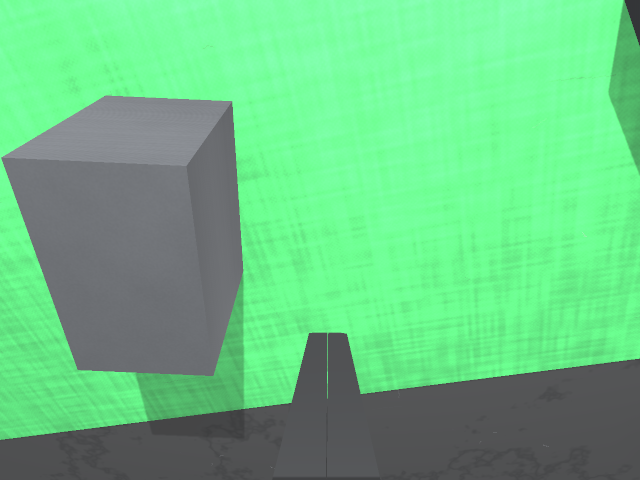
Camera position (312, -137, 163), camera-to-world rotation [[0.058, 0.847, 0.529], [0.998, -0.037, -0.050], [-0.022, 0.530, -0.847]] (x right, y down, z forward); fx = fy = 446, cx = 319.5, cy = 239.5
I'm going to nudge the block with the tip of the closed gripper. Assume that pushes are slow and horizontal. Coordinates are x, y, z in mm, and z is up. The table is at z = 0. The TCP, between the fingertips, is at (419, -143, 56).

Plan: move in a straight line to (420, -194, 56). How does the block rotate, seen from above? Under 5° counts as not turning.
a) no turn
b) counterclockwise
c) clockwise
c
